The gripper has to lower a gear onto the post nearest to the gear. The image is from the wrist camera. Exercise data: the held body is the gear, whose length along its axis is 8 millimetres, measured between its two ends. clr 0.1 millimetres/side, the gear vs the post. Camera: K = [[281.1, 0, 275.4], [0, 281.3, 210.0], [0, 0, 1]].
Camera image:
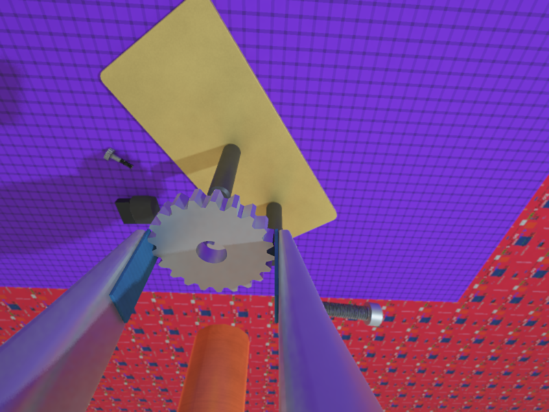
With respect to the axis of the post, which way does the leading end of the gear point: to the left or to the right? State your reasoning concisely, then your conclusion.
Leading end at x=215, y=239
10 mm back along its center line: x=210, y=255
If it were straight, that would be at x=211, y=255
The difference has a component of 1.1 px to the left
At about 2.4 px/mm, that's 1.1 / 2.4 = 0.5 mm
Its tail end leans asin(0.5 / 10) = 3° that way, so its leading end points to the right
=> right

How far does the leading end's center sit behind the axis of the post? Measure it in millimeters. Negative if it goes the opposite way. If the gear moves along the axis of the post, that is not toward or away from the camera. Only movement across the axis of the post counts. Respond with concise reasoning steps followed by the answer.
Leading end at x=215, y=239, post at x=218, y=197
Gap along the axis ≈ 36.7 mm
Pushed straight on, it lands at x=227, y=194
Its miss has a component of 5.3 px toward the viewer
Scale that way ≈ 1.47 px/mm
Offset = 5.3 / 1.47 = 3.6 mm
=> -3.6

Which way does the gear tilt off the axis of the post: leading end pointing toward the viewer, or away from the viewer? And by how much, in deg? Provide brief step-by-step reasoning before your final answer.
Leading end at x=215, y=239
10 mm back along its center line: x=210, y=255
If it were straight, that would be at x=211, y=255
The difference has a component of 0.3 px away from the viewer
At about 1.65 px/mm, that's 0.3 / 1.65 = 0.2 mm
Its tail end leans asin(0.2 / 10) = 1° that way, so its leading end points toward the viewer
=> toward, 1°
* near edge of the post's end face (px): x=220, y=190
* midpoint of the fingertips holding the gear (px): x=215, y=242
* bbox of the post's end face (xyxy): [209, 190, 227, 205]
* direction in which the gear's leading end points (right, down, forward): [0.05, -0.60, 0.80]
